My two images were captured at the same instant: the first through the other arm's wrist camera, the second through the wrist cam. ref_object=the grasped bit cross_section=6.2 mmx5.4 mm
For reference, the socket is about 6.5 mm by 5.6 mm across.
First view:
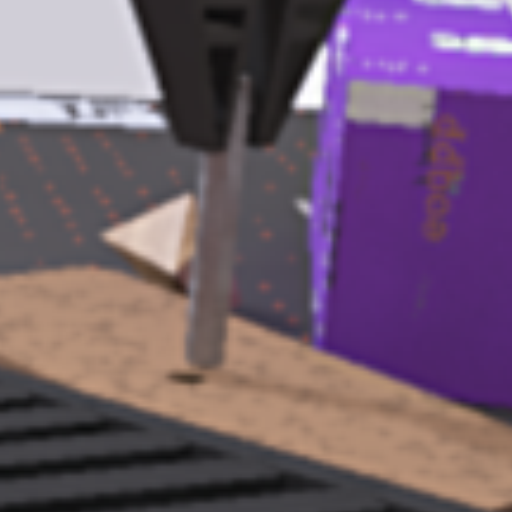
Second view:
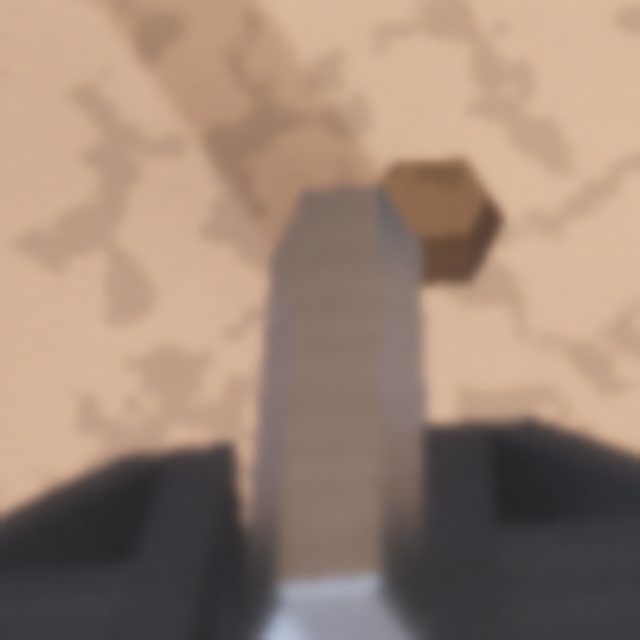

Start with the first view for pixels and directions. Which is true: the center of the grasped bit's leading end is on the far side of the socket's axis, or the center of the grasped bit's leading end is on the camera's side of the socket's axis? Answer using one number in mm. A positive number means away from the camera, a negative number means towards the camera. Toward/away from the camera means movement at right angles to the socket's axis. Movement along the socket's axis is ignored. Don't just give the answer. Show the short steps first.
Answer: The first view: tip at (203, 364), socket at (186, 378)
The second view: tip at (345, 246), socket at (431, 223)
Let g be the gap along the axis, d the offset away from the first view's camera, and s the offset to the right in the first view
s ≈ 2.4 mm
In the first view it looks 2.4 mm out along the axis: 0.95 g + 0.31 d = 2.4
In the second view it looks -3.6 mm across the axis (right is positive): -0.7 d - 0.71 s = -3.6
Solving: g = 1.6 mm, d = 2.7 mm
=> 2.7
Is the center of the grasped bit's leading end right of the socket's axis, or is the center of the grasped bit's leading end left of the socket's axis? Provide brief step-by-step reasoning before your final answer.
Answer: Tip at (203, 364), socket at (186, 378)
Gap along the axis ≈ 1.6 mm
Pushed straight in, it lands at (202, 374)
Its miss has a component of 16.0 px right
Scale that way ≈ 6.77 px/mm
Offset = 16.0 / 6.77 = 2.4 mm
=> right
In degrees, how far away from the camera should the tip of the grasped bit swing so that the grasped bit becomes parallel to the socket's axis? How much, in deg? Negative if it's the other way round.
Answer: 0
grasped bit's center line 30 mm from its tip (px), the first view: (221, 169)
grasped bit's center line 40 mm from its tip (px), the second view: (337, 615)
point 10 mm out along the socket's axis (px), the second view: (435, 294)
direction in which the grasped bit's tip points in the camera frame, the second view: [-0.14, -0.21, 0.97]
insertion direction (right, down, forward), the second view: [-0.14, -0.21, 0.97]
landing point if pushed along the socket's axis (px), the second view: (346, 235)
